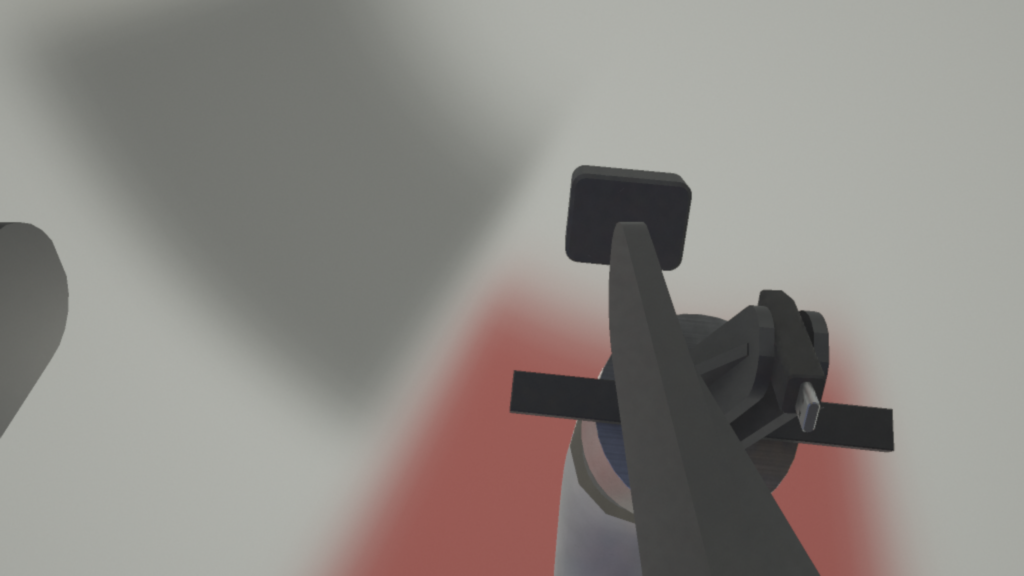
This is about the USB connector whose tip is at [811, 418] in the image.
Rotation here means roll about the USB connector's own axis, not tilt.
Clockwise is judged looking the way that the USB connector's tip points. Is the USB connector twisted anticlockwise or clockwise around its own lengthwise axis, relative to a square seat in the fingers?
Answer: Clockwise
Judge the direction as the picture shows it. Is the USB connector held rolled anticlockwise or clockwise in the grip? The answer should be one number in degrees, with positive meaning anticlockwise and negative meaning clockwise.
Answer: +4.6
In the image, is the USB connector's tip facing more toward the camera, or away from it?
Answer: Toward
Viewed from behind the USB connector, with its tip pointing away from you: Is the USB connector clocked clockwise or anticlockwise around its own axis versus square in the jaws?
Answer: Clockwise
